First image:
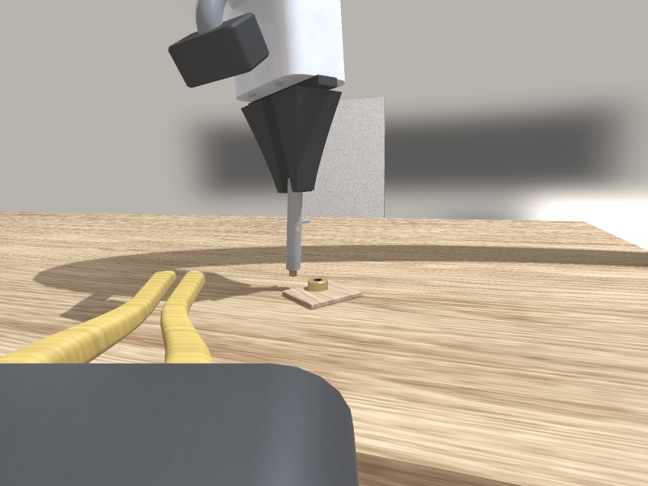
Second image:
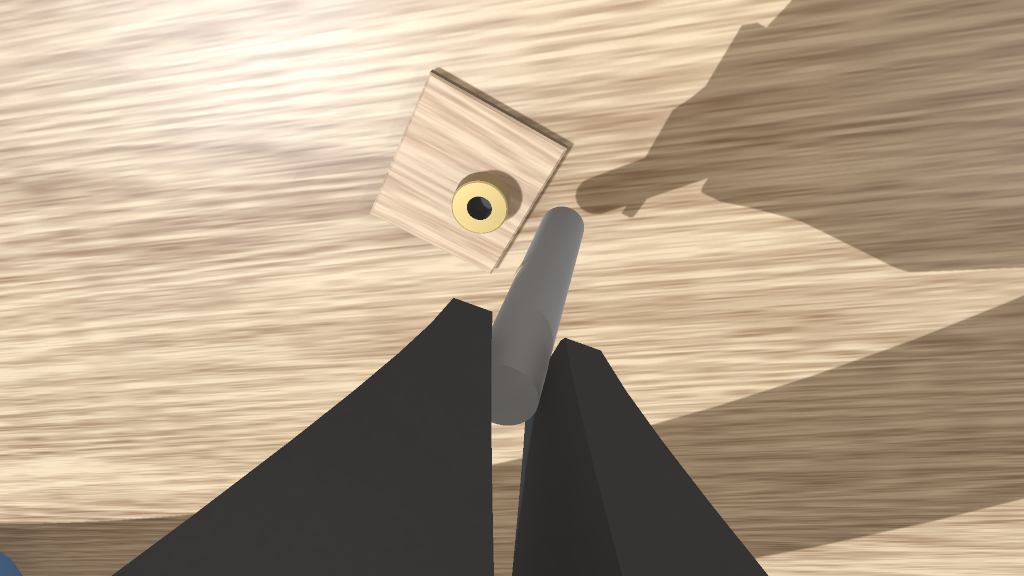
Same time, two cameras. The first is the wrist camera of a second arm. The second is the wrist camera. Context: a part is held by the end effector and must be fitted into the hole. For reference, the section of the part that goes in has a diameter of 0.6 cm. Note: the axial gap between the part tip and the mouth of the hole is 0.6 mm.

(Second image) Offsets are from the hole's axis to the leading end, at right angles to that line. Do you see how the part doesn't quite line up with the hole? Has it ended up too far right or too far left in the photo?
It's ended up too far right.
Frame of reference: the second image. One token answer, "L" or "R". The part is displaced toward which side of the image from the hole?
R
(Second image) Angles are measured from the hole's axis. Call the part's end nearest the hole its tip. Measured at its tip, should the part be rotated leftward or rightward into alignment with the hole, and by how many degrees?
Leftward, 7.5°
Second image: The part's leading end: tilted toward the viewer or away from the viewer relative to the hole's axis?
away
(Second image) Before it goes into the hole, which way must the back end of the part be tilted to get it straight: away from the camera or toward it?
The back end must be tilted 3.2° away from the camera.
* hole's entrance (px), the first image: (317, 279)
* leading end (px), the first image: (292, 275)
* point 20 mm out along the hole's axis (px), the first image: (317, 253)
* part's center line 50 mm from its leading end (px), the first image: (294, 212)
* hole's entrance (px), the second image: (479, 208)
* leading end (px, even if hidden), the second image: (565, 219)
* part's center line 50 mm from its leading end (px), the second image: (531, 313)
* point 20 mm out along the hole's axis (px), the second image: (467, 242)
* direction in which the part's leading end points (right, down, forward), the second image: [0.21, -0.45, 0.87]
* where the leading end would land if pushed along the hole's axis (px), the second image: (565, 218)
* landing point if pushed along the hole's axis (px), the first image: (292, 276)
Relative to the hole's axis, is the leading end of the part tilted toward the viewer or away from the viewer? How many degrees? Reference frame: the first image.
away, 7.2 deg
